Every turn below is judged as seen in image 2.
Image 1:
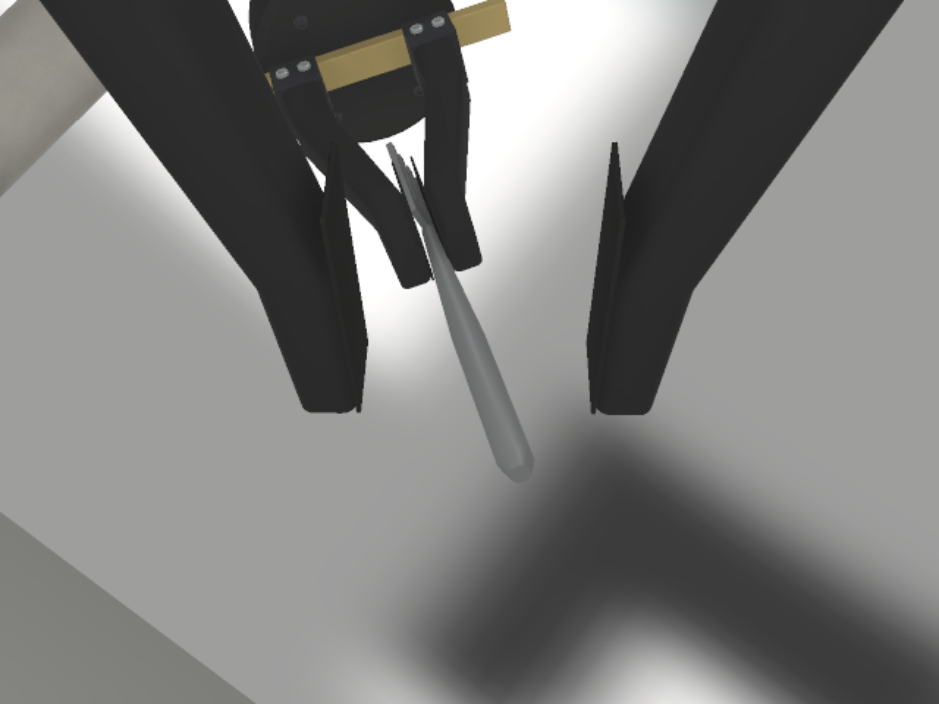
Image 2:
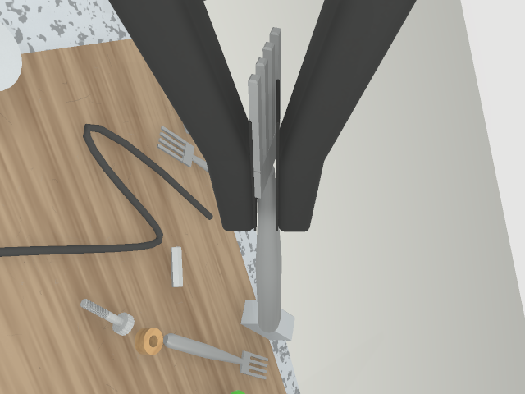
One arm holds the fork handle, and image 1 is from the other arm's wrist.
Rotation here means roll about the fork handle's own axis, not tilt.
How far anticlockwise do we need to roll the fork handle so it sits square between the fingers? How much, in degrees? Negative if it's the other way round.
15.1
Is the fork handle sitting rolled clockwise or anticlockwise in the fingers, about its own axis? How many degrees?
Clockwise, 15.1 degrees
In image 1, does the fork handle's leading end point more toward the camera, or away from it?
Toward
